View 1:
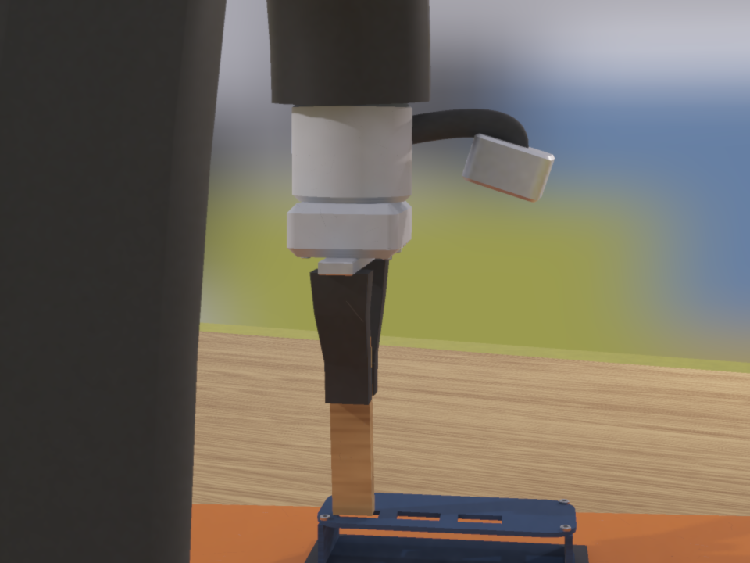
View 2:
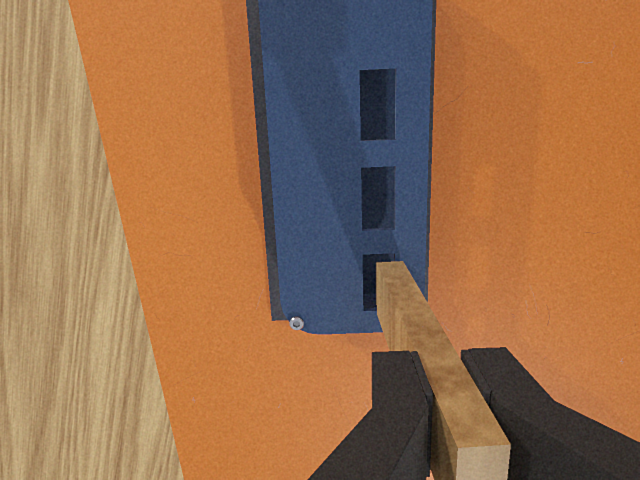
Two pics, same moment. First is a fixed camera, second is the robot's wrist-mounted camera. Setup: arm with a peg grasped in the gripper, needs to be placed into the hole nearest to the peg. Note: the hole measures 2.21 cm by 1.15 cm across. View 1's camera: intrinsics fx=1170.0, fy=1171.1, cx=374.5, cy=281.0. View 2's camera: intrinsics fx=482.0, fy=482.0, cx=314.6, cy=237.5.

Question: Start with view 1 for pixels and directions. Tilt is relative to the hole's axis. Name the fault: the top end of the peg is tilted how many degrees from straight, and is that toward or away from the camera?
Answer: 2 degrees toward the camera
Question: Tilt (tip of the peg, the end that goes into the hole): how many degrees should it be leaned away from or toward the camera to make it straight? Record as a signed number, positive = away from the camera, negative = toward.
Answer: -2°
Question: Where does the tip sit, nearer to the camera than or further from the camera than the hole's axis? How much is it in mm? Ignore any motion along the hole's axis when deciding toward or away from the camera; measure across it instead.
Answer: 3 mm nearer
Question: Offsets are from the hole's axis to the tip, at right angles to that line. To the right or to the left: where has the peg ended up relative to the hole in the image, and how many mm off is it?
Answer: To the left, 2 mm
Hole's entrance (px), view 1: [357, 513]
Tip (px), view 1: [353, 512]
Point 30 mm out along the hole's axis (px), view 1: [357, 455]
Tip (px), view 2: [389, 287]
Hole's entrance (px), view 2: [378, 282]
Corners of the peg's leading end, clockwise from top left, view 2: [376, 262], [403, 261], [402, 312], [376, 313]
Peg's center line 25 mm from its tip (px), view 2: [404, 321]
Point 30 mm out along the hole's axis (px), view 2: [390, 322]
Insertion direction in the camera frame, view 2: [0.01, -0.31, 0.95]
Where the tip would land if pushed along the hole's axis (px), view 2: [388, 285]
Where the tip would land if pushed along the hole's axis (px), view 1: [353, 515]
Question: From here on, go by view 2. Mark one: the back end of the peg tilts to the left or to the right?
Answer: right
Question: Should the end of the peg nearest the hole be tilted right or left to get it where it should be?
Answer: right
